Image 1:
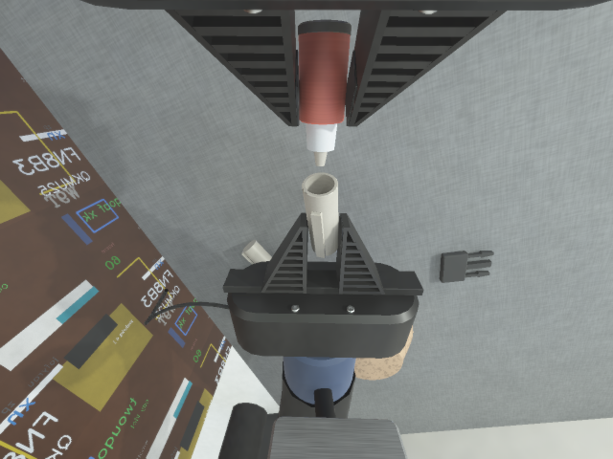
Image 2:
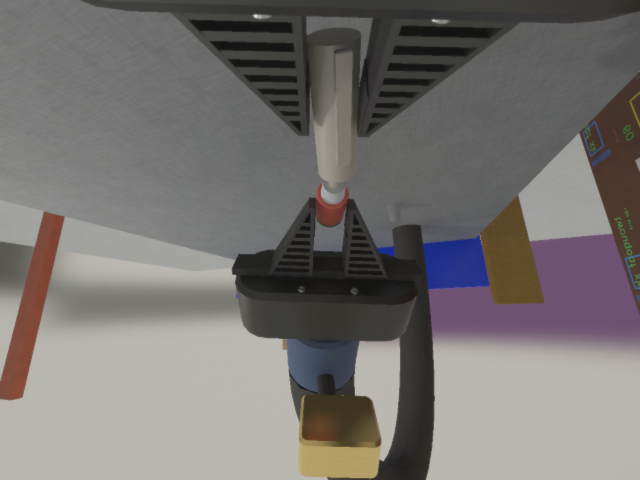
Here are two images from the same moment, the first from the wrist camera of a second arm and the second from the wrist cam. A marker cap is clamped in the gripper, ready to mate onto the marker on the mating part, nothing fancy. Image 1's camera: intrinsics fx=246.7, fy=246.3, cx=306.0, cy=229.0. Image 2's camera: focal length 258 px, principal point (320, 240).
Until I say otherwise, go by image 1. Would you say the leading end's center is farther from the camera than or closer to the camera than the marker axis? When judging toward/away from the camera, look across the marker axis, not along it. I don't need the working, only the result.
closer
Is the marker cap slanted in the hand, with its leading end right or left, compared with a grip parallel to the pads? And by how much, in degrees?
5 deg left
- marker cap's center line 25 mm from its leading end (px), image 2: (335, 121)
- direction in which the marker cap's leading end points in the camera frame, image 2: [0.07, 0.60, 0.79]
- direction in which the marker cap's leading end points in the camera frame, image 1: [-0.11, -0.61, -0.79]
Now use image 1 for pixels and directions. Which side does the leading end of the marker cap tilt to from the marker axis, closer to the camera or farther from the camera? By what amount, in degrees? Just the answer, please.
21 deg closer
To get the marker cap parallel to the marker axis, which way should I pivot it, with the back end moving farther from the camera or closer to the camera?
closer
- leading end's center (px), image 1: (319, 183)
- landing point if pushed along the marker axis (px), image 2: (335, 180)
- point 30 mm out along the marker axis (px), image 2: (341, 137)
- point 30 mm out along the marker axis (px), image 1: (318, 218)
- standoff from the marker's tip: 9 mm
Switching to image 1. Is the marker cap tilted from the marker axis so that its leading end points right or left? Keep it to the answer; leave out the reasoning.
left
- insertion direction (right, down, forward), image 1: [0.00, -0.85, -0.53]
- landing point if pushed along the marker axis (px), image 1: (320, 166)
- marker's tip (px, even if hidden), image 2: (335, 175)
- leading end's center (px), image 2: (336, 170)
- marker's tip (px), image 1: (320, 165)
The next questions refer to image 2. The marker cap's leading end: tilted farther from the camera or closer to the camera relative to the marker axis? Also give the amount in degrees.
19 deg closer
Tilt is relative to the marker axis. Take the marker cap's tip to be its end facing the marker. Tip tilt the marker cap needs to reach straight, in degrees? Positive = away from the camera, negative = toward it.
+19°
